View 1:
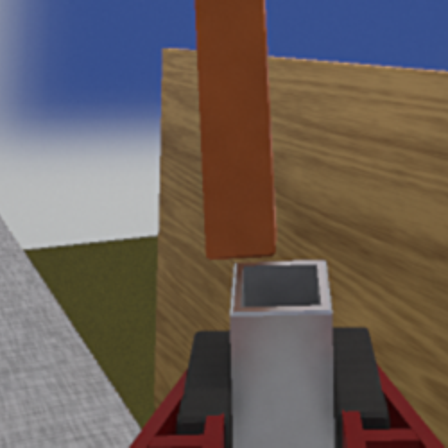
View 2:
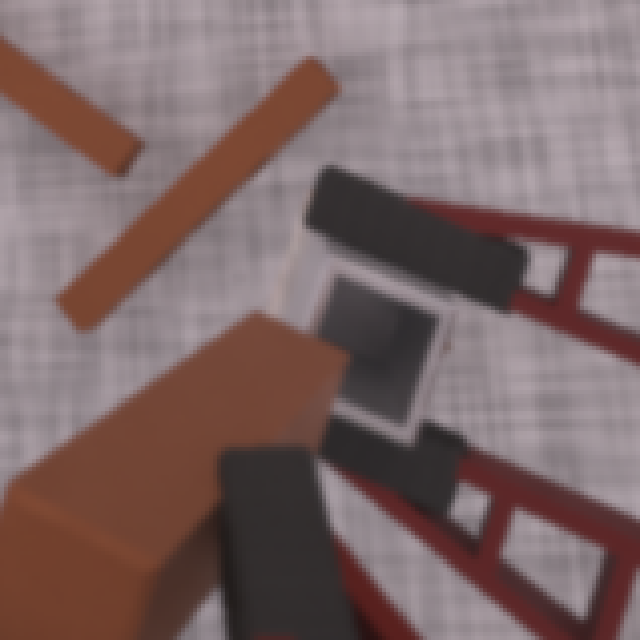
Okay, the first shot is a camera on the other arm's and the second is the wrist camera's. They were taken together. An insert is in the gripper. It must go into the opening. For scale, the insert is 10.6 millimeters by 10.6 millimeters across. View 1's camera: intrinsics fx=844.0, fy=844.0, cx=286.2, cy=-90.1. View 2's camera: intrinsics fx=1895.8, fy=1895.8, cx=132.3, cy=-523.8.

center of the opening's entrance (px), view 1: (280, 284)

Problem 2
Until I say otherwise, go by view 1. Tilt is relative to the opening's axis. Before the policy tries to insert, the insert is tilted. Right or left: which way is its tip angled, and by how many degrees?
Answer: Right, 1.6 degrees

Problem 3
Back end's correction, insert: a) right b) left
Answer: a
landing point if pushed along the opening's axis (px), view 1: (243, 261)
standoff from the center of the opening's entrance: 2.0 mm
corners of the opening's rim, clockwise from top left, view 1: (243, 265), (317, 264), (321, 305), (240, 307)

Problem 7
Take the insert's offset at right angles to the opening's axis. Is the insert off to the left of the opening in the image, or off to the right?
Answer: It's off to the left.

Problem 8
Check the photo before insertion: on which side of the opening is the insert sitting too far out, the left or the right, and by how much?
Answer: The left, 5.7 mm
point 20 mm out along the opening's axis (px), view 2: (382, 388)
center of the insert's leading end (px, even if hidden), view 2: (286, 381)
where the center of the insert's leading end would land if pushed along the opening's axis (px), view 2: (285, 377)
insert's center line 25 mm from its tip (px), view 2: (241, 425)
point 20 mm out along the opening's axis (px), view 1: (278, 155)
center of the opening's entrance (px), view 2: (370, 349)
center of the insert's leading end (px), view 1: (242, 248)

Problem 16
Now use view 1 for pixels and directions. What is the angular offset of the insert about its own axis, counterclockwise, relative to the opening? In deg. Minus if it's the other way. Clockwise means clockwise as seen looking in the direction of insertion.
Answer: -0.7

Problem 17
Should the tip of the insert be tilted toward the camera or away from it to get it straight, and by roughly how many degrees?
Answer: Away from the camera, 10.1°

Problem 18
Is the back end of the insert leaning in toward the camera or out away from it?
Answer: away

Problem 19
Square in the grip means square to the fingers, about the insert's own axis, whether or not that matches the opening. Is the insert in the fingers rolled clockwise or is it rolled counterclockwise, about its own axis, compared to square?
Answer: clockwise

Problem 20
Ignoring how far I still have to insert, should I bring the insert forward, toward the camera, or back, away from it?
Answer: I should bring it forward.

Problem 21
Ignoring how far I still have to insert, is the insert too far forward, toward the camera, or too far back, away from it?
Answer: It's too far back.
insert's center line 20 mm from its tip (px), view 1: (236, 120)
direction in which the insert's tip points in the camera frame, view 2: [0.24, 0.28, 0.93]

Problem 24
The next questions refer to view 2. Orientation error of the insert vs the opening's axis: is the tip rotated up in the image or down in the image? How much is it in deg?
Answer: 1.9° down

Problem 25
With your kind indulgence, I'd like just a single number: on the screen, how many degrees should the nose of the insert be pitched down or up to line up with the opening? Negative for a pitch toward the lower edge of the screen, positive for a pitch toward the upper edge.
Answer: +1.9°
